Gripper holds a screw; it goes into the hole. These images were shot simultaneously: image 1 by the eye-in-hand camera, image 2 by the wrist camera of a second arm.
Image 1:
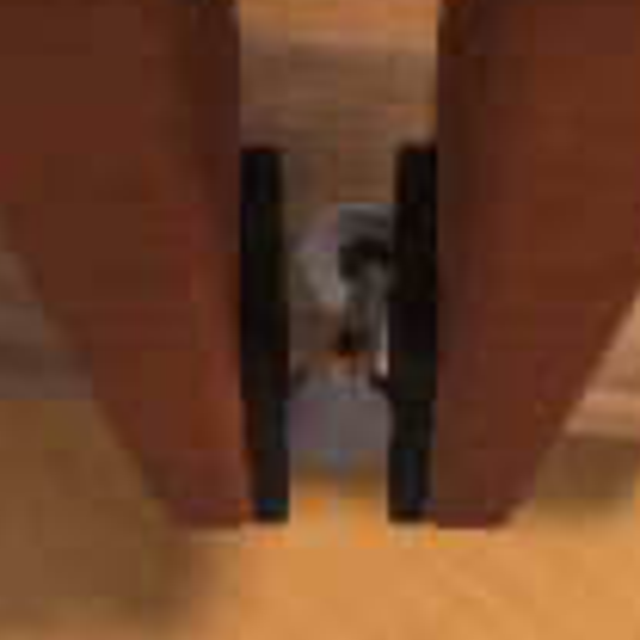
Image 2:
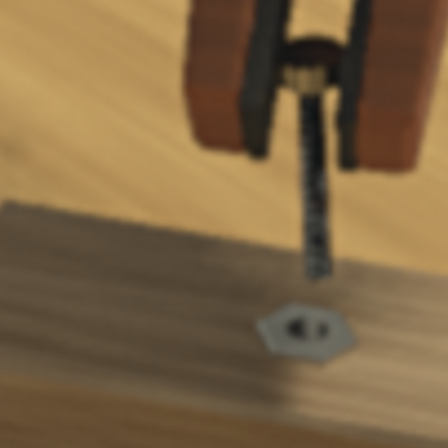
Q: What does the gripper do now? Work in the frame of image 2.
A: Tilt the screw's rear end 6 degrees right and 3 degrees to the far side, pivoting on its tip. Shift the screw 0.6 mm left. Then guide it straight in.
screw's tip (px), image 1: (373, 284)
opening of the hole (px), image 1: (364, 261)
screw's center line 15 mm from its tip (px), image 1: (352, 360)
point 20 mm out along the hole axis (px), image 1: (368, 344)
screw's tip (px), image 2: (318, 274)
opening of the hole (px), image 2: (307, 329)
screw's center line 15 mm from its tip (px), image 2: (313, 145)
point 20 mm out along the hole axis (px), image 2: (323, 155)
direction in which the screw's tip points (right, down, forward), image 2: [0.07, 0.79, 0.60]
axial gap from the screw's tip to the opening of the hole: 6.5 mm
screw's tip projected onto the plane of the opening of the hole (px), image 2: (312, 329)
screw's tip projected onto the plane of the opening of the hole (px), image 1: (372, 259)
